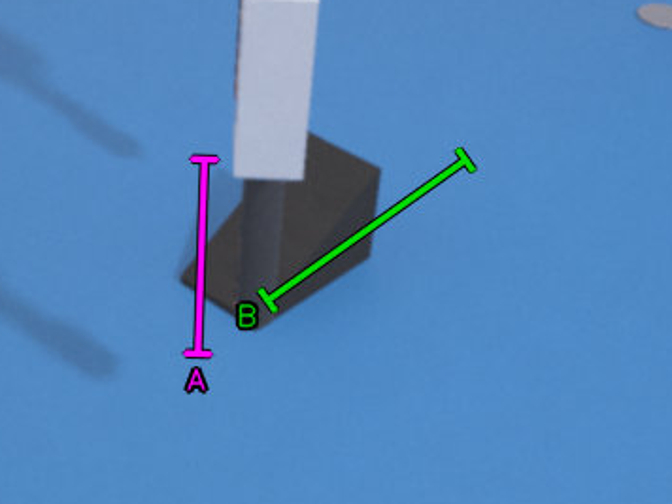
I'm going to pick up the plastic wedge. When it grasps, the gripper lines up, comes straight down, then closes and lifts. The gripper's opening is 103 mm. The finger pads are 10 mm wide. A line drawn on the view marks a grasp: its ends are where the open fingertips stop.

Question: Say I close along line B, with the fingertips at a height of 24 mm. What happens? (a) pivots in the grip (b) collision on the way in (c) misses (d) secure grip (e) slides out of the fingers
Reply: c
